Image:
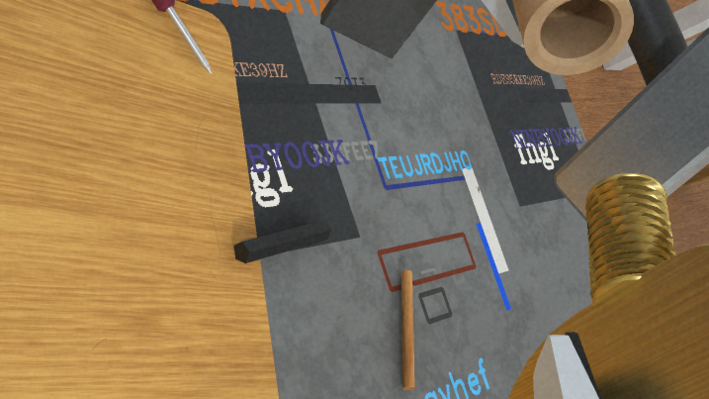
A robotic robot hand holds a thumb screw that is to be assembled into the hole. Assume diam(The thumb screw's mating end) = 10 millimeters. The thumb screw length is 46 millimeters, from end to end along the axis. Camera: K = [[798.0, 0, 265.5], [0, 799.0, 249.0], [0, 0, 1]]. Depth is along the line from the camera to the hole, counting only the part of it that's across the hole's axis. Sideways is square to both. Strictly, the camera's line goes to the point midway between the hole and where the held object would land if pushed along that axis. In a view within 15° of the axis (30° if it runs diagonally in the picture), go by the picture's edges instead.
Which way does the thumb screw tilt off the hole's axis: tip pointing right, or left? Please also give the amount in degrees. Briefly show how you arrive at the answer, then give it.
Tip at (625, 198)
20 mm back along its center line: (637, 320)
If it were straight, that would be at (664, 320)
The difference has a component of 25.7 px left
At about 9.4 px/mm, that's 25.7 / 9.4 = 2.7 mm
Its rear end leans asin(2.7 / 20) = 8° that way, so its tip points right
Answer: right, 8 degrees

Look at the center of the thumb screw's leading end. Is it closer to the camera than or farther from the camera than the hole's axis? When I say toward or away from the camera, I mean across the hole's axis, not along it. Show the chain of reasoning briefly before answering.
Tip at (625, 198), hole at (577, 32)
Gap along the axis ≈ 29.0 mm
Pushed straight in, it lands at (582, 65)
Its miss has a component of 33.1 px farther from the camera
Scale that way ≈ 5.17 px/mm
Offset = 33.1 / 5.17 = 6.4 mm
Answer: farther

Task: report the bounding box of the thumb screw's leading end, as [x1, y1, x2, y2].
[586, 171, 665, 222]

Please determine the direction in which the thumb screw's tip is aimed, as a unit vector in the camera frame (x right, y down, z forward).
[0.21, -0.75, 0.62]

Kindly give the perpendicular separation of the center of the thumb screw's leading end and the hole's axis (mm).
6.5 mm
